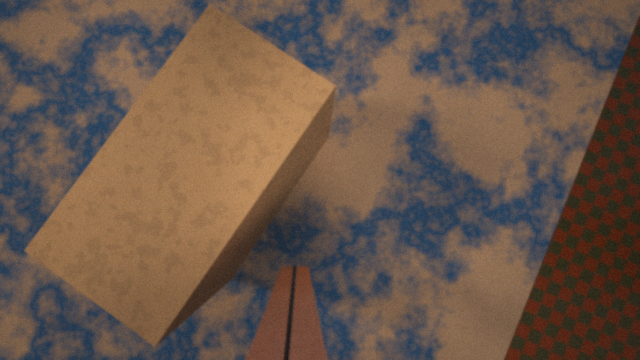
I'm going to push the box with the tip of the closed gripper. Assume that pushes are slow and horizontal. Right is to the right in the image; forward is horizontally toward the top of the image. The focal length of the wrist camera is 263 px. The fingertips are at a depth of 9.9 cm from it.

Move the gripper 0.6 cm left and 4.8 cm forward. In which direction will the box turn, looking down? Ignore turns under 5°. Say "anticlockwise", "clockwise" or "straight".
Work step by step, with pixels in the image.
The push goes from (295, 271) to (281, 145).
In the image, it goes mostly up.
The center of mass is at (223, 176). Projected to the push's height, it's at (206, 172).
The push's line passes right of the center of mass.
Pushing up, right of the center of mass, turns it counterclockwise.
Answer: anticlockwise

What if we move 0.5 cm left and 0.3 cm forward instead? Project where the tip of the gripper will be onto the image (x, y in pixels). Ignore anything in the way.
(283, 263)

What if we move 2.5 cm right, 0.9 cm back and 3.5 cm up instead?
(385, 349)
